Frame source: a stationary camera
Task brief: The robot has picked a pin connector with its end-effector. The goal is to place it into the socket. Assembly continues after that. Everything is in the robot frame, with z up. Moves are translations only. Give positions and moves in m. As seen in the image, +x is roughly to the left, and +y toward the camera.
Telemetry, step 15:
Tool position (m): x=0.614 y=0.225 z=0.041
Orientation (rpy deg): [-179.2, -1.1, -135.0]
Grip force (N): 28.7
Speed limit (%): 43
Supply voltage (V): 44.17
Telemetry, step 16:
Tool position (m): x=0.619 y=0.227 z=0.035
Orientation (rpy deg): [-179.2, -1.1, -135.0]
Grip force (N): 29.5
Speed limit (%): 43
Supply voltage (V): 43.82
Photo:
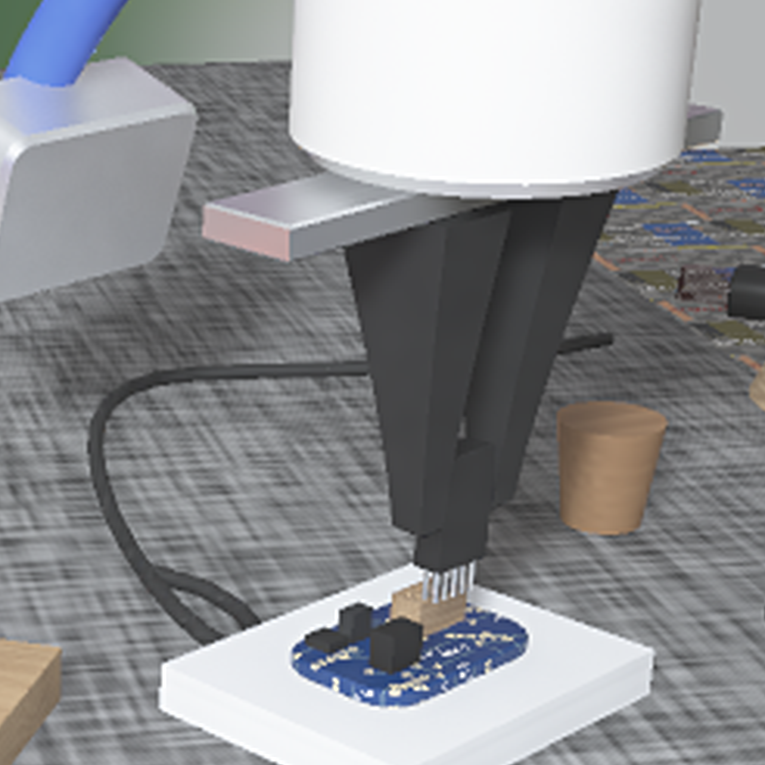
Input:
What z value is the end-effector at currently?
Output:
0.035 m
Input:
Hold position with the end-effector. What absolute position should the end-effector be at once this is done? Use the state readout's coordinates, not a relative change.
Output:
x=0.619 y=0.227 z=0.035
